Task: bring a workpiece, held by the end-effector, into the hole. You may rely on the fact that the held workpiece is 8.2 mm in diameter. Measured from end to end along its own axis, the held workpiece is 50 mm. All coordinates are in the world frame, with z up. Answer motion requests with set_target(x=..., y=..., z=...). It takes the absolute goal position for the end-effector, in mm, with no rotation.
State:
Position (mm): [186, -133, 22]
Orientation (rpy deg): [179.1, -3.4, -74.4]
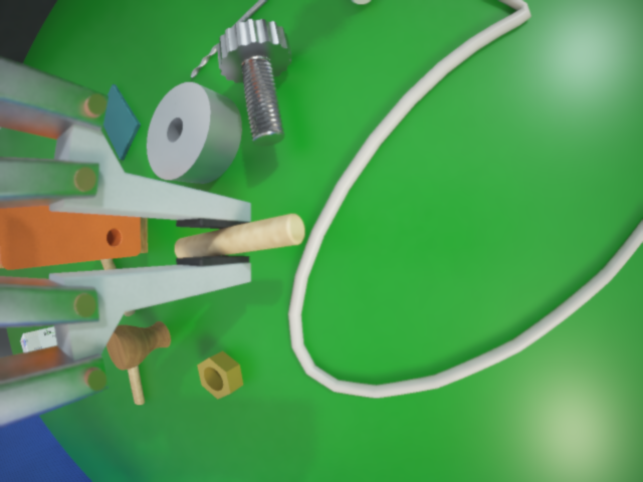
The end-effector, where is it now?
[186, -133, 22]

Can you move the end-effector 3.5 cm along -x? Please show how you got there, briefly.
Now at [186, -133, 22]
Move by [-35, 0, 0]
x: 186 - 35 = 151
y: -133 + 0 = -133
z: 22 + 0 = 22
=> set_target(x=151, y=-133, z=22)

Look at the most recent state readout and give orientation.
[179.1, -3.4, -74.4]
